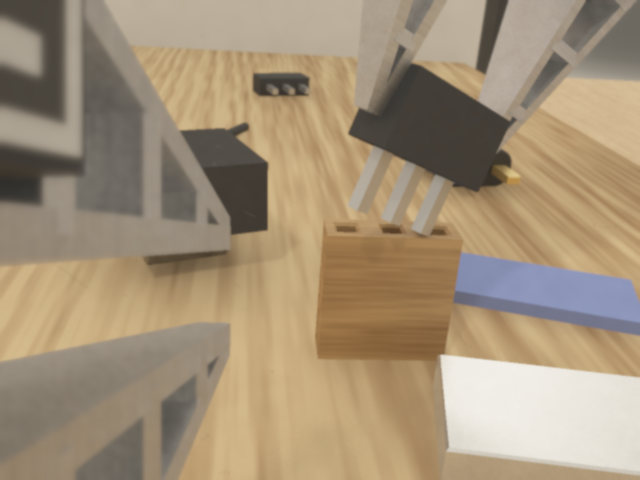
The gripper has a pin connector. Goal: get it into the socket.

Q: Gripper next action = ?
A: Tilt the pin connector's rear end 17.4 deg left and 17.6 deg closer to the camera, pivoting on its bottom. Twist it 31.6 deg clockwise, as seen from its rear end. Shift the pin connector 1 mm right and 10 mm farther from the camera. Then slide it straight in.
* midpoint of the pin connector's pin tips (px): (390, 221)
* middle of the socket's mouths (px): (392, 228)
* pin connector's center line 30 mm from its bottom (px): (441, 107)
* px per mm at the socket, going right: 3.8
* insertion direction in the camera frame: [-0.07, 0.91, 0.40]
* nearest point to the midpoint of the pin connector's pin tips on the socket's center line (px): (394, 207)
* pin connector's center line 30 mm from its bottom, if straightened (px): (404, 100)
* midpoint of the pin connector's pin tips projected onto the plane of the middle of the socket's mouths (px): (387, 243)
